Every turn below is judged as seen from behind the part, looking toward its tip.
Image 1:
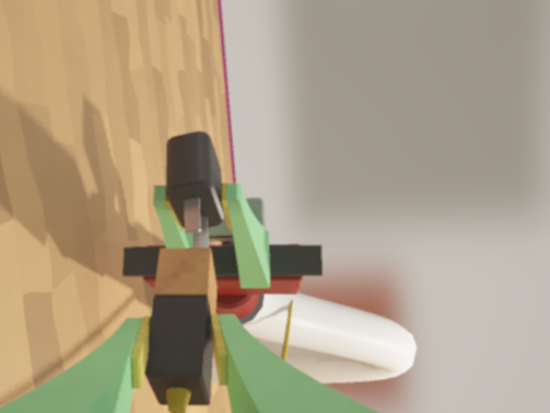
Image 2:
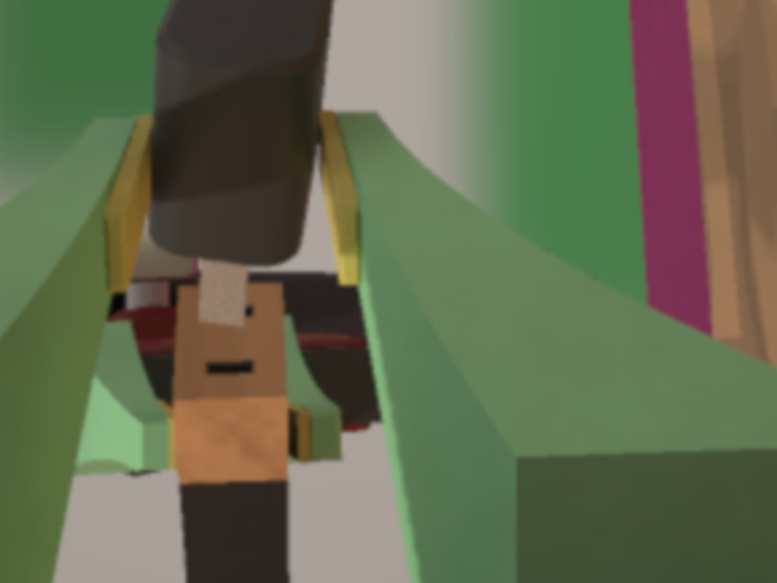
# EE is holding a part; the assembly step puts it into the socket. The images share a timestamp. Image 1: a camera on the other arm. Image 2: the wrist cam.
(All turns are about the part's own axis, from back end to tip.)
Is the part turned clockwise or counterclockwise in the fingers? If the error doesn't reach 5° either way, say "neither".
clockwise
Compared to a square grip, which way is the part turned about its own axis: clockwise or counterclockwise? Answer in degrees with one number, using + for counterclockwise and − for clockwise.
-9
